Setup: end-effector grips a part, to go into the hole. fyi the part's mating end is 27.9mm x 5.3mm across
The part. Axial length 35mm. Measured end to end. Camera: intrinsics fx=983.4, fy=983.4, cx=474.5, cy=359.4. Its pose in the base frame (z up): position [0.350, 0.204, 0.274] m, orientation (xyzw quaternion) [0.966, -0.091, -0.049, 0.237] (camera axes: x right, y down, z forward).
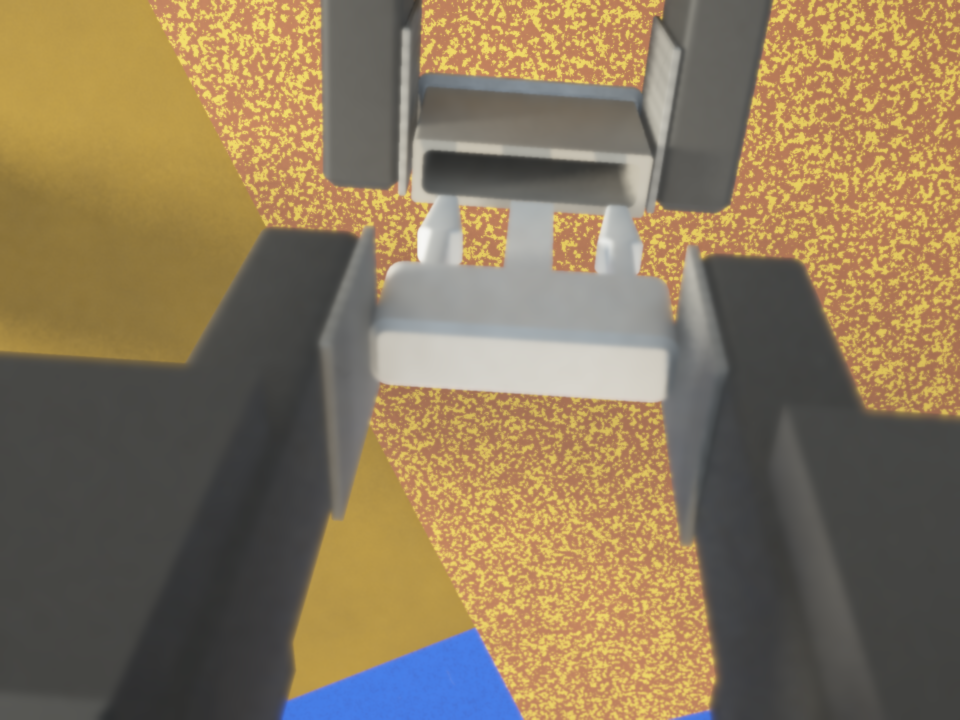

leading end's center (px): x=531, y=218
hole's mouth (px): x=530, y=179
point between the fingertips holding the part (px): x=524, y=318
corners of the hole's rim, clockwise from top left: x=422, y=148, x=642, y=164, x=635, y=208, x=421, y=193
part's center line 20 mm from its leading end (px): x=526, y=293
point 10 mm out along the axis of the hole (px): x=531, y=211
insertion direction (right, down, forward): [0.03, -0.55, 0.83]
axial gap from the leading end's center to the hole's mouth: 3.2 mm
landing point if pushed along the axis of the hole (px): x=530, y=208
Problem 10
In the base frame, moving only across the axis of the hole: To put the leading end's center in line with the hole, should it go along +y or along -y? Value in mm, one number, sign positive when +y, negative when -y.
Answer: 4.2
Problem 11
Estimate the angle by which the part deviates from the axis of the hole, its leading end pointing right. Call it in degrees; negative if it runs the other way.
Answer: 3
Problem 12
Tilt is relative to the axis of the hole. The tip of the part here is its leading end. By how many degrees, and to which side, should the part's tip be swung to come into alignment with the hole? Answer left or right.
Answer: 3 degrees, left
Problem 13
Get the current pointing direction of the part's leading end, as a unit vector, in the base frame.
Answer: [0.04, 0.09, -0.99]
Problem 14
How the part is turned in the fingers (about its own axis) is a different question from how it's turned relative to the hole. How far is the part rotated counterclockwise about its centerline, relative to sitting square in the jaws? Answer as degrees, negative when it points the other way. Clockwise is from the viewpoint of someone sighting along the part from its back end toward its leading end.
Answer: 0
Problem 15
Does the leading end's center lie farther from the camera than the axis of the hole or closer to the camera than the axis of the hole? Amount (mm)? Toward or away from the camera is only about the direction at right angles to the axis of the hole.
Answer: 4.3 mm farther
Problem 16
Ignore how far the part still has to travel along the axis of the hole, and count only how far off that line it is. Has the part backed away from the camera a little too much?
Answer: Yes
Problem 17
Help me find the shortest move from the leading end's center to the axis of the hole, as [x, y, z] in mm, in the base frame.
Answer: [0.7, 4.2, 0.4]
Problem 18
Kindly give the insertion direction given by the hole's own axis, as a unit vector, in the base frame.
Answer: [0.00, 0.10, -1.00]
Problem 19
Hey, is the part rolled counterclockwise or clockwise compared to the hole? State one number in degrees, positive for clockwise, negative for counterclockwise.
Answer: -2
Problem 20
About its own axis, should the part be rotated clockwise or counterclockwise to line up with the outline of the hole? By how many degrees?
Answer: 2° clockwise
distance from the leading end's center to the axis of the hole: 4.3 mm
